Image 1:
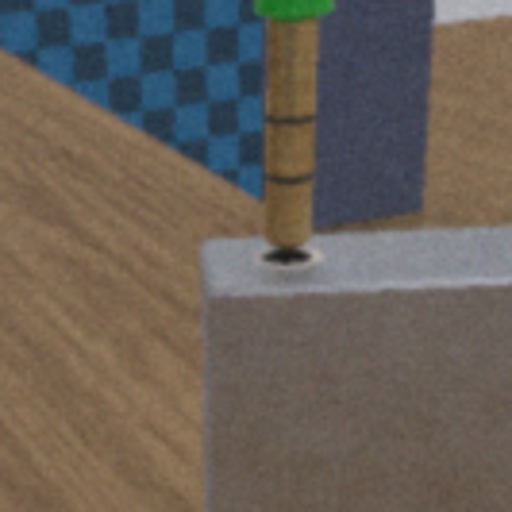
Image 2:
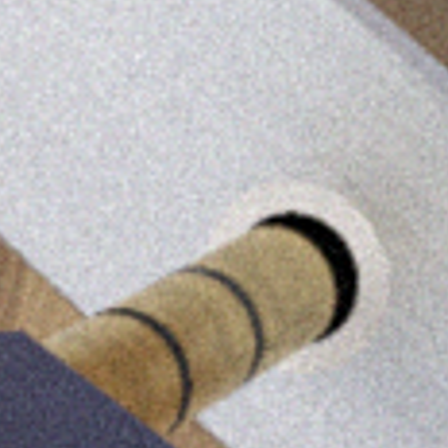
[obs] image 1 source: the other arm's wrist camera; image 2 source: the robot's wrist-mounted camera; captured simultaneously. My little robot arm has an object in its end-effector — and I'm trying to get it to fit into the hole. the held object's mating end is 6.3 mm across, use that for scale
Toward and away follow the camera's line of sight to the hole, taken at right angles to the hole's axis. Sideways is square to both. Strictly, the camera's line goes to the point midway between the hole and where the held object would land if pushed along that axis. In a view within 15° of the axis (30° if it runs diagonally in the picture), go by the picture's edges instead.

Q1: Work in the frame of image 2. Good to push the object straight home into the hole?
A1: Yes. It's lined up and straight, so guide it straight in.

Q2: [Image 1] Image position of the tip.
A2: [287, 245]

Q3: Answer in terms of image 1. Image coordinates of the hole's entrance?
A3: [287, 257]

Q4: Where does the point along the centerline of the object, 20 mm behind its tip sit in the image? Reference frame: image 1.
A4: [291, 92]

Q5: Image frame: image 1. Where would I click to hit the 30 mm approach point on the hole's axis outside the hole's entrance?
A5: [290, 25]

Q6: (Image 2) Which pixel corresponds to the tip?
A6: [281, 286]

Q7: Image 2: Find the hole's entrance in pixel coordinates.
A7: [295, 278]

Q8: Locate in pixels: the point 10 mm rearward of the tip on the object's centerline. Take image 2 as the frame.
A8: [191, 339]

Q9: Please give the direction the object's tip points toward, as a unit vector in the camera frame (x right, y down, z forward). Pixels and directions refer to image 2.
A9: [0.57, -0.33, 0.75]

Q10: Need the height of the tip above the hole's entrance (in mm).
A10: 2 mm

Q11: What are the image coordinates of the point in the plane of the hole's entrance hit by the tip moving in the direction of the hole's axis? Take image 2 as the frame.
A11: [294, 278]

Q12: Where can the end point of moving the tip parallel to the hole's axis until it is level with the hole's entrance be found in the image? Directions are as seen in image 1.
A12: [287, 257]
